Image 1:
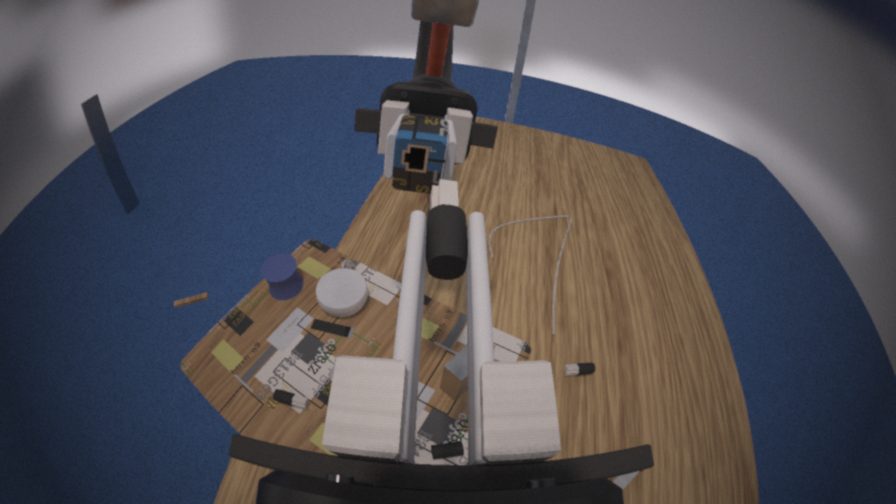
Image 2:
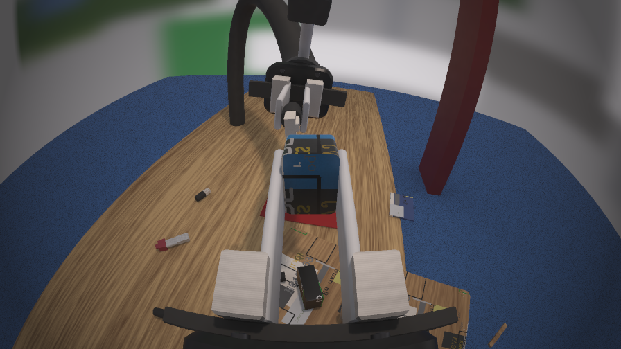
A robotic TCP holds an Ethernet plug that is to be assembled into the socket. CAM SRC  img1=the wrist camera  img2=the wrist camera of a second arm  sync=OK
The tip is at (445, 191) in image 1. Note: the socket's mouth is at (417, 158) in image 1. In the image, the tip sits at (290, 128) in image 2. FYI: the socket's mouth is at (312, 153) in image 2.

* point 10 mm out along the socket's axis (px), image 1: (414, 171)
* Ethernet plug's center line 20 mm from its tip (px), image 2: (291, 117)
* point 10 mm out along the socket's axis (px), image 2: (312, 145)
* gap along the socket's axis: 26 mm
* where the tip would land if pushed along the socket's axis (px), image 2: (285, 146)
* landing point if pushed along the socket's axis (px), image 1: (447, 155)
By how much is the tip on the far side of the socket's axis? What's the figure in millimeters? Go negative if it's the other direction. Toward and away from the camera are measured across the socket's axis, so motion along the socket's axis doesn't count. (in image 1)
-4
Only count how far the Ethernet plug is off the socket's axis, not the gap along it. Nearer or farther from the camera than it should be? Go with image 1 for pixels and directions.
nearer
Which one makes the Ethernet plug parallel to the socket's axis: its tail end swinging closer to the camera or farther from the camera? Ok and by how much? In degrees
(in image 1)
1 degree farther
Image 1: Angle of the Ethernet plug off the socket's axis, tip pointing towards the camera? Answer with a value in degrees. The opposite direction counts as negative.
-1
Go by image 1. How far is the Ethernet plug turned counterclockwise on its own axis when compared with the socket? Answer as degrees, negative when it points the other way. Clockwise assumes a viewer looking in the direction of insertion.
-1
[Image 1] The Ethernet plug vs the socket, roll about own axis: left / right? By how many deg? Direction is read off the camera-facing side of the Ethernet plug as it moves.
1 degree right
